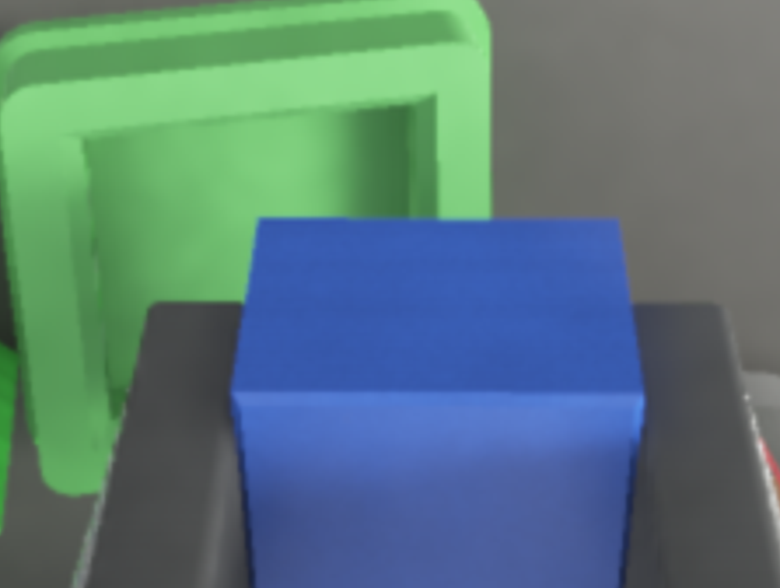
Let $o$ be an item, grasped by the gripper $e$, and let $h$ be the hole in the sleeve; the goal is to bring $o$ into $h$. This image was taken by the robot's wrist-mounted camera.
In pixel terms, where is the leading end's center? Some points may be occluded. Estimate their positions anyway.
(437, 340)

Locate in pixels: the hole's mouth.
(261, 274)

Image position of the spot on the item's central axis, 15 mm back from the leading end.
(437, 469)

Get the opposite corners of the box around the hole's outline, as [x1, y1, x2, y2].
[81, 111, 424, 432]

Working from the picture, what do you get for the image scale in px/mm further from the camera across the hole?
8.0

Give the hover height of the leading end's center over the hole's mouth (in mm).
15.4

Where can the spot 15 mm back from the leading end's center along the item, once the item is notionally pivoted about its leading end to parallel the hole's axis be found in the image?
(469, 444)

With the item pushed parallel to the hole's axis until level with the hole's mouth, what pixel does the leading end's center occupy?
(410, 252)

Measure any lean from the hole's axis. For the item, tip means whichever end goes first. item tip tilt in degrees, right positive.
13

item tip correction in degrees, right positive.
-13

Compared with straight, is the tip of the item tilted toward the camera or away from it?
The tip is tilted 9° toward the camera.

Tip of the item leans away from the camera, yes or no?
No
